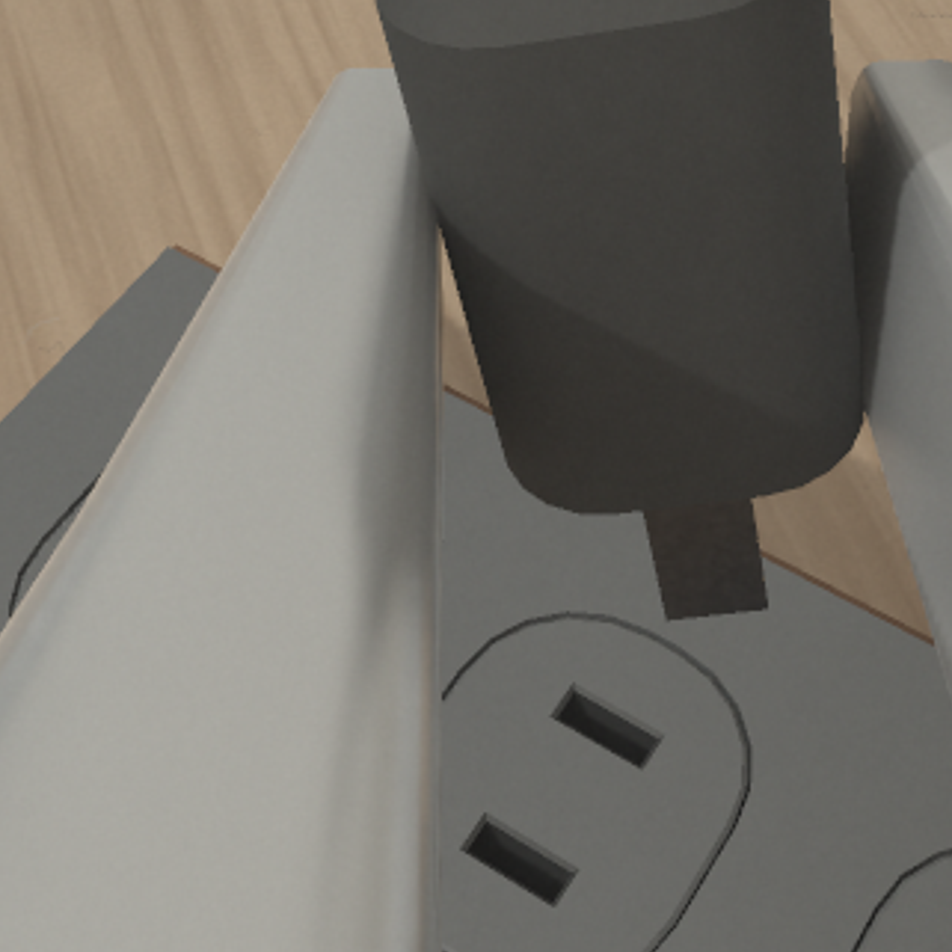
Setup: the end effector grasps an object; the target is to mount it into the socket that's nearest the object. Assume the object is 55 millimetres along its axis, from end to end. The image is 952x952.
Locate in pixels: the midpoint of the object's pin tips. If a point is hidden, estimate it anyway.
(708, 525)
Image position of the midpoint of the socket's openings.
(564, 791)
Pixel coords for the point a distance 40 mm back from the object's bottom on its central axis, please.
(622, 53)
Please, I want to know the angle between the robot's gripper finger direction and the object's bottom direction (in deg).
75.5°
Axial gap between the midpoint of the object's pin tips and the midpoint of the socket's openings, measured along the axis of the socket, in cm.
3.36 cm
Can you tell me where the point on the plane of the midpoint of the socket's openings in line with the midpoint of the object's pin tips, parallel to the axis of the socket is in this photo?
(680, 760)
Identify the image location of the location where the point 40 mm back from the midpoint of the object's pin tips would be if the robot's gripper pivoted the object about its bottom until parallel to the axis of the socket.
(759, 90)
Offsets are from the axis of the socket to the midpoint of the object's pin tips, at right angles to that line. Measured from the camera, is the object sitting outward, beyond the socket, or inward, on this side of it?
Outward
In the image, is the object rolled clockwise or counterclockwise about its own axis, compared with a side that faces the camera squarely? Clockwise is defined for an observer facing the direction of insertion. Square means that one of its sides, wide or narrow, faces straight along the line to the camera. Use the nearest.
clockwise
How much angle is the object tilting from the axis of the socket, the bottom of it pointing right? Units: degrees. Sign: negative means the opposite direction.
10.0
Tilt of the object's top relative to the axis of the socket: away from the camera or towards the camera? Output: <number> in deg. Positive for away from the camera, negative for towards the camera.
3.9
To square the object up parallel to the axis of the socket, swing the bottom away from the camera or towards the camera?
away
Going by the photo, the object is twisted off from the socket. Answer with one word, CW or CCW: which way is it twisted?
CCW
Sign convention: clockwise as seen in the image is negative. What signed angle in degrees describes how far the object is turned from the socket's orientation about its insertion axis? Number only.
34.0
